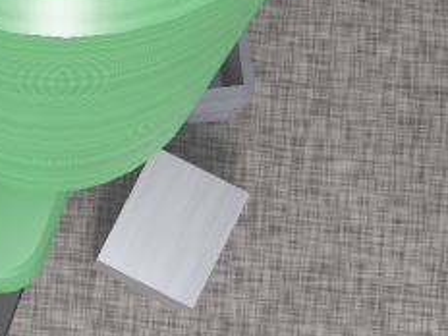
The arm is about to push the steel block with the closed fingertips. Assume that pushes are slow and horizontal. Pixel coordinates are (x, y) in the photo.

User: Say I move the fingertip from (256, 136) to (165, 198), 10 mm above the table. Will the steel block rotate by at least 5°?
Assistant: Yes.
